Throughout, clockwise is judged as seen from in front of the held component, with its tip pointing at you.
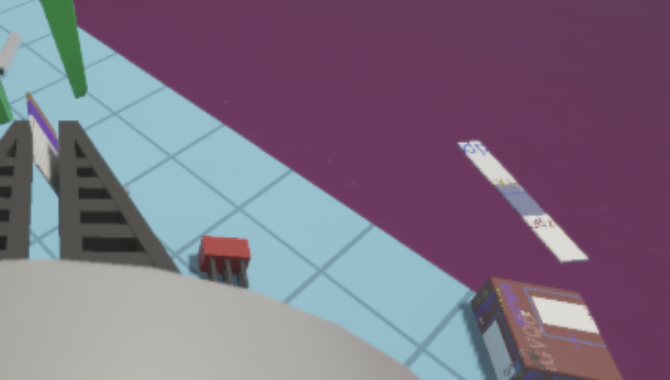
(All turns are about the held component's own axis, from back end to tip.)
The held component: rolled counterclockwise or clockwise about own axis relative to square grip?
Clockwise
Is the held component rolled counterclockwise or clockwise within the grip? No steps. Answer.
Clockwise
